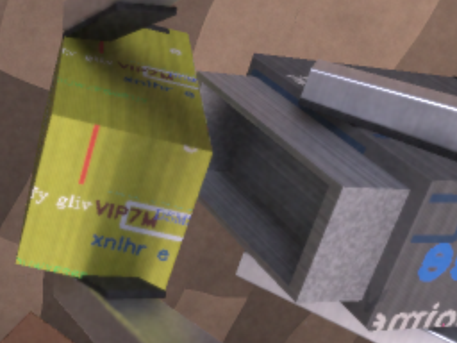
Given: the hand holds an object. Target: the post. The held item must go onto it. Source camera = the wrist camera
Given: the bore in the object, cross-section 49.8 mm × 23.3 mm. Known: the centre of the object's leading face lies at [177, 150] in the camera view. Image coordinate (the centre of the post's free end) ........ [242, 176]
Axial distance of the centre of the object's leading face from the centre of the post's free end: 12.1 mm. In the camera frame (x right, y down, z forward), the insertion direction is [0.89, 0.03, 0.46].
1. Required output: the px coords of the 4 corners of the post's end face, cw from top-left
[197, 70], [343, 187], [295, 303], [166, 168]

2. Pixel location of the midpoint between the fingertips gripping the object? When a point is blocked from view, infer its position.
[82, 150]

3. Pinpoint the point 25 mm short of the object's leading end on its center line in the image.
[45, 119]

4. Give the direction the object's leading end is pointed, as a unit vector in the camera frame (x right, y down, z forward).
[0.97, 0.22, 0.10]

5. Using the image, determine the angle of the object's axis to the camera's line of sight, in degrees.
80°

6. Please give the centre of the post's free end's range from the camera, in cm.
16.7 cm

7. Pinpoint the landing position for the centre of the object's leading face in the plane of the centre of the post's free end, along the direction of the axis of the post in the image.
[231, 153]

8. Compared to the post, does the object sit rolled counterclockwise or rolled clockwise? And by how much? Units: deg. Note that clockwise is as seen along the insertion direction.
clockwise, 4°

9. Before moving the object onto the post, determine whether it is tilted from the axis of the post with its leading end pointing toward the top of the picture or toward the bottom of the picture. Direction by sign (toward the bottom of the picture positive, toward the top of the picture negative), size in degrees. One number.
10

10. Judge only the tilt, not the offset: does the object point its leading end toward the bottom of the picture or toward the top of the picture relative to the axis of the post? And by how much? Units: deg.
down, 10°

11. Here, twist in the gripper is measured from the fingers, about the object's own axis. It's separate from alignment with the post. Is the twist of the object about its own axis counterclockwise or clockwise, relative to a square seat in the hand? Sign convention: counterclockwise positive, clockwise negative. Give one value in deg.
-27

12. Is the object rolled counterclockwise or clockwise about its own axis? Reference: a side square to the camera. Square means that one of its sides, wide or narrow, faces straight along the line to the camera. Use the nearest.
clockwise

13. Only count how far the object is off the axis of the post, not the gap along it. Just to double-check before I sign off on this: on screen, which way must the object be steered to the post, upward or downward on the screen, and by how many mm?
Downward, 4.2 mm

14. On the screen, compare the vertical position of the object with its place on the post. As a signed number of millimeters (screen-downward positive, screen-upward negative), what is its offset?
-4.2 mm

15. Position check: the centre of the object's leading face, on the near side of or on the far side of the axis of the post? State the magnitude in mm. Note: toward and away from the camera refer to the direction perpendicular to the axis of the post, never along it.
far side, 3.8 mm

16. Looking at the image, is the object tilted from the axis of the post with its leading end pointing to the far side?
no
